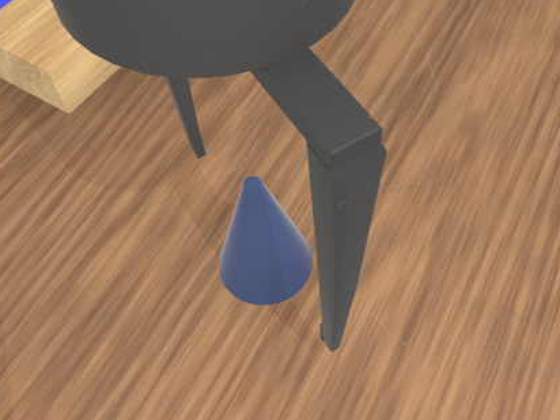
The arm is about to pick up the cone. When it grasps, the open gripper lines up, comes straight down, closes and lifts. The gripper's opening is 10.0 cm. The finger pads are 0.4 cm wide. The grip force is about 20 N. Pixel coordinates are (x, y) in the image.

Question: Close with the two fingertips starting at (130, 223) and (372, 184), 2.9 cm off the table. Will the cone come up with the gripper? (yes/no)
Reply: no
